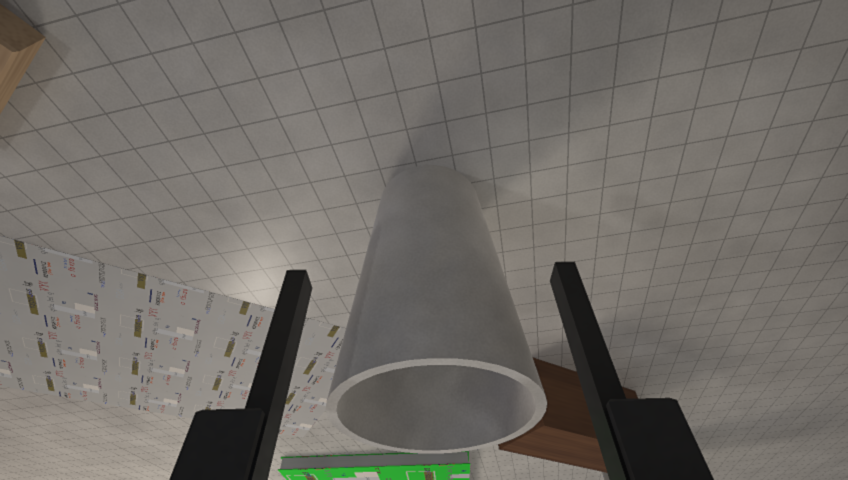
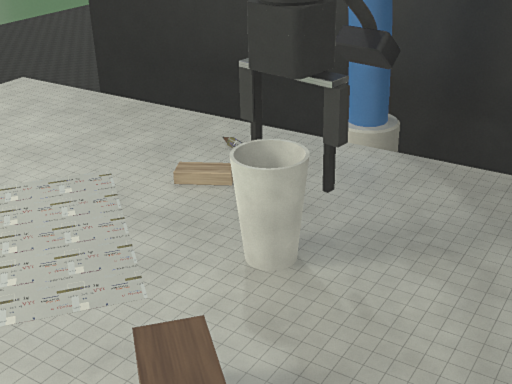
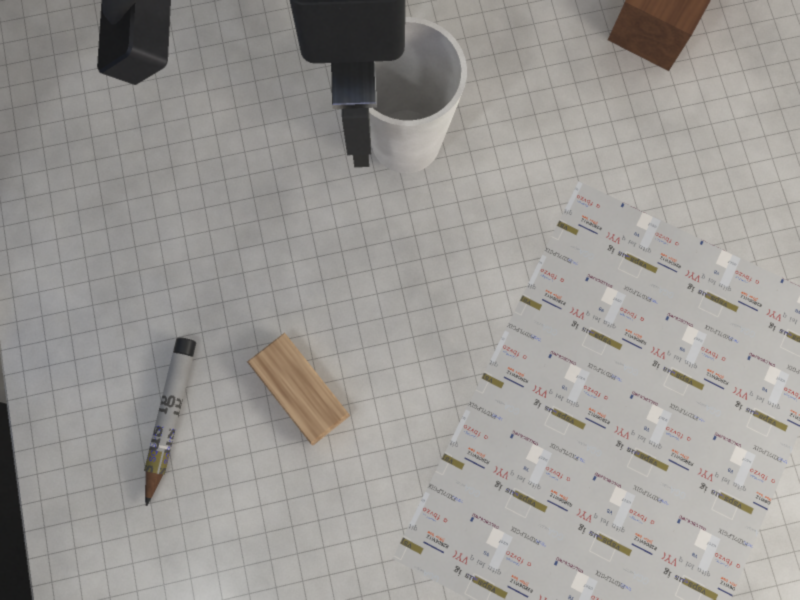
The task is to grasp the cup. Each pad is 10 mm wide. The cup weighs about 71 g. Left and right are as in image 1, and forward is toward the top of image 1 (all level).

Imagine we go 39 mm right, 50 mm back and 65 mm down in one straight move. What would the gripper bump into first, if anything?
The cup
